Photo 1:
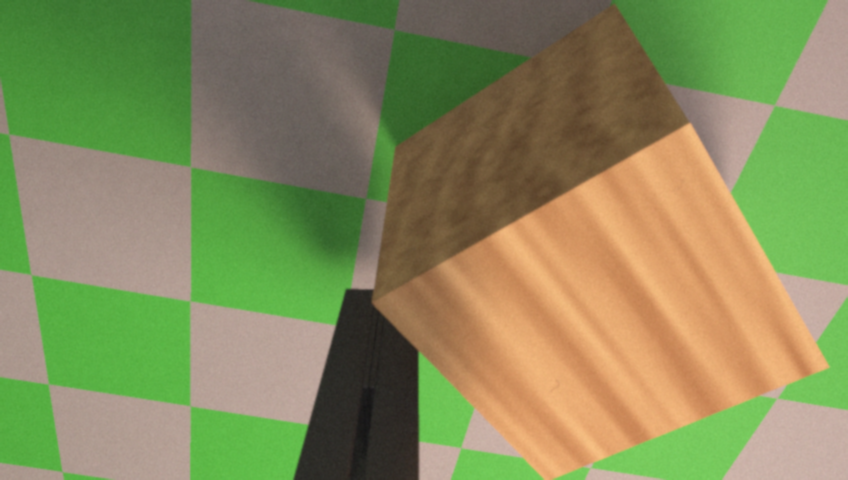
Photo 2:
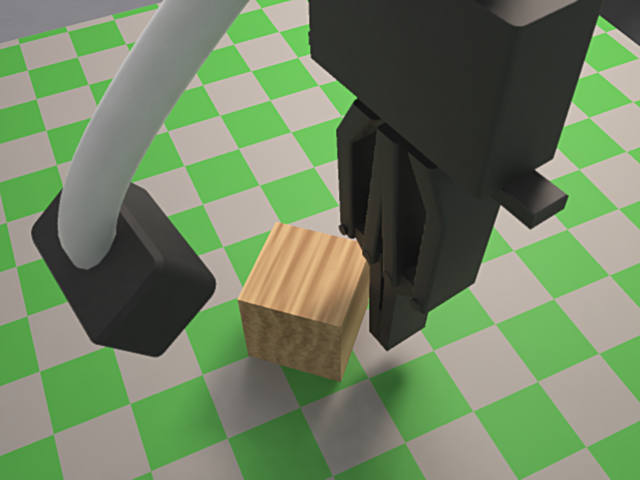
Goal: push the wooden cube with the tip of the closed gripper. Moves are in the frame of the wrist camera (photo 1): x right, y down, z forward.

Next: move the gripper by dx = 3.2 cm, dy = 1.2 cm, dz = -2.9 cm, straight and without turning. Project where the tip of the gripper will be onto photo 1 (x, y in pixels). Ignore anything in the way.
(603, 450)

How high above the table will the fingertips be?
4.7 cm

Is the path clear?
No.
